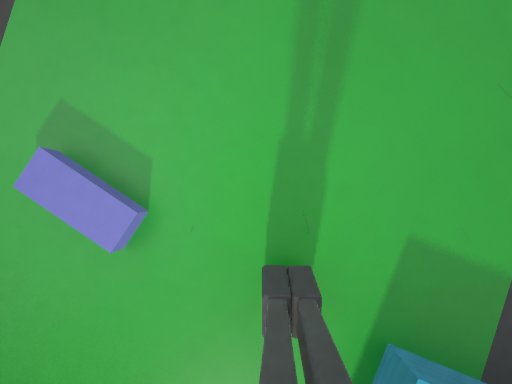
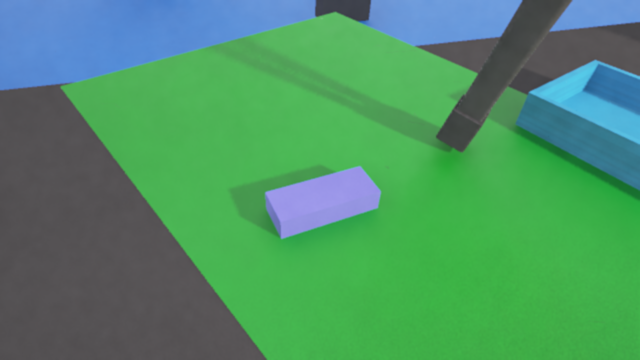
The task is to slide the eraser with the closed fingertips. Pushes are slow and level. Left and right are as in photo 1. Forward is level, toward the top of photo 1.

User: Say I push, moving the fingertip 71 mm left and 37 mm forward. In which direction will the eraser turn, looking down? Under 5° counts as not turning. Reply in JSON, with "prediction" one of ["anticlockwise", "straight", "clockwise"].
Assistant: {"prediction": "anticlockwise"}
